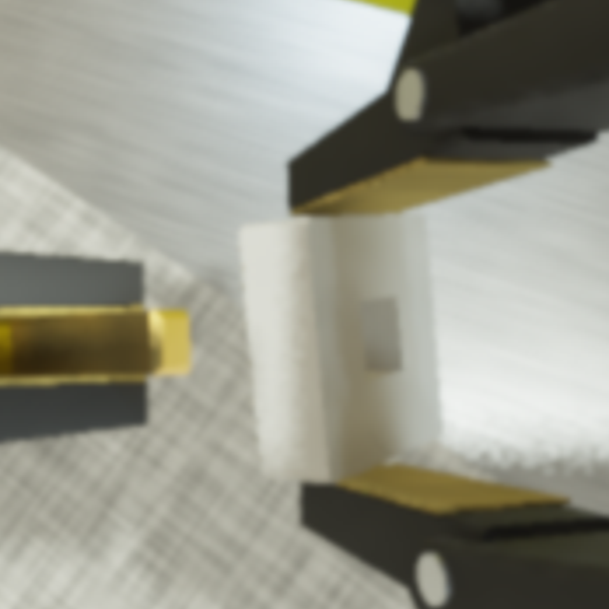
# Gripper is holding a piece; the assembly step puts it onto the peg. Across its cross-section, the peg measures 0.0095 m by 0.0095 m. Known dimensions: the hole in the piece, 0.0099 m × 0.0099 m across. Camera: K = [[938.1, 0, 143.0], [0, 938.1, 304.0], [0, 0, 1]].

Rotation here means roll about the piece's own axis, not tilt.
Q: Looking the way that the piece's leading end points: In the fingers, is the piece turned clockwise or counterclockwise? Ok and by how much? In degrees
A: counterclockwise, 6.3°
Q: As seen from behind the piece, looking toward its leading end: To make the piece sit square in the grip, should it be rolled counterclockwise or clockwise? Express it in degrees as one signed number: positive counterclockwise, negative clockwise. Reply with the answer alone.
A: -6.3
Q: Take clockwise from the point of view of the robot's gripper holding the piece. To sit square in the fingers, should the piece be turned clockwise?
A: yes
